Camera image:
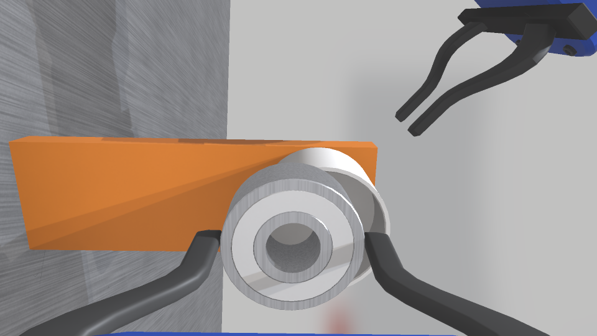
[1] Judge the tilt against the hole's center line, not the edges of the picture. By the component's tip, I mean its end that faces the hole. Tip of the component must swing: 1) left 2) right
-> 2

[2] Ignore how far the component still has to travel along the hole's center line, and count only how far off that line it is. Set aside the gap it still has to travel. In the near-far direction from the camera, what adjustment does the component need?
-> Move it farther from the camera.

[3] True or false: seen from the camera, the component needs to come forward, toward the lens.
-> False

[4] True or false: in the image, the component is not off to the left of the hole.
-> False

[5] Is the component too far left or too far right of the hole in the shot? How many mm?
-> Left, 9.7 mm
